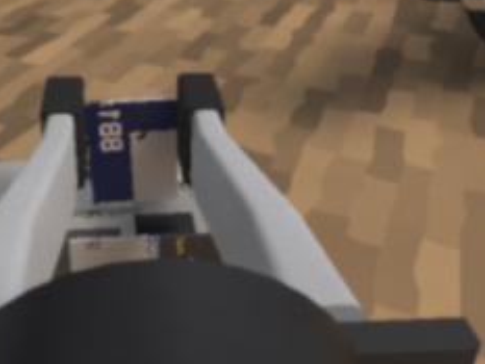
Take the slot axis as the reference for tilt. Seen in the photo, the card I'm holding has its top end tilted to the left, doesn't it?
Yes
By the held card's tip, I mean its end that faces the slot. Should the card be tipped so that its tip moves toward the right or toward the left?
Its tip should move toward the left.
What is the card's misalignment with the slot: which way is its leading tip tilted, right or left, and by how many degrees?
Right, 2.1 degrees
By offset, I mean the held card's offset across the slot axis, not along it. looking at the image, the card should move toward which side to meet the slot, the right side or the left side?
the left side
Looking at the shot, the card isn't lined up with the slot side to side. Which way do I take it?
Left
